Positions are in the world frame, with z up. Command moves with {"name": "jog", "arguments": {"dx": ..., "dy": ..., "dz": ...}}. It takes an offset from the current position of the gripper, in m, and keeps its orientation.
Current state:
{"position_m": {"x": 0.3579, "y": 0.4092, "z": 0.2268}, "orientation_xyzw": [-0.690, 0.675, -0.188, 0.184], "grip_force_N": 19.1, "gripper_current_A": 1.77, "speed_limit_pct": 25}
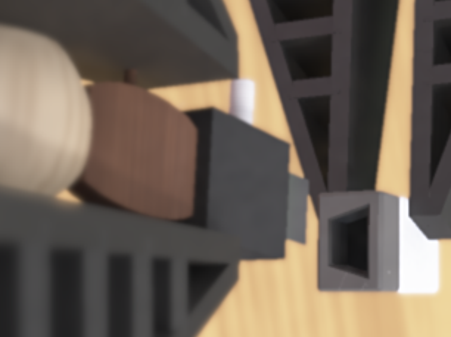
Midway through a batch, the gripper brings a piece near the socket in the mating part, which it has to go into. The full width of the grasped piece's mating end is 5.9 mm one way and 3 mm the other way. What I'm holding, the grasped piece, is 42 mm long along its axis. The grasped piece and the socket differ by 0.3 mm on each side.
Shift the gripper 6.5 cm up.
{"name": "jog", "arguments": {"dx": 0.0000, "dy": 0.0000, "dz": 0.0650}}
